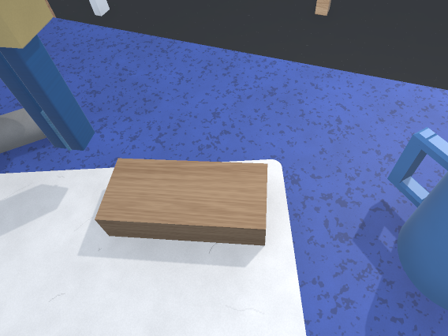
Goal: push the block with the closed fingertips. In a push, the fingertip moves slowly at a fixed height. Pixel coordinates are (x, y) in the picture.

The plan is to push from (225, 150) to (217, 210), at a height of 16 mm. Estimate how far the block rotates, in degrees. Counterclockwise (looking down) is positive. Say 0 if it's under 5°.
-35

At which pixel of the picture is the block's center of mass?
(188, 199)

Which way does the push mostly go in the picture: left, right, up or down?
down
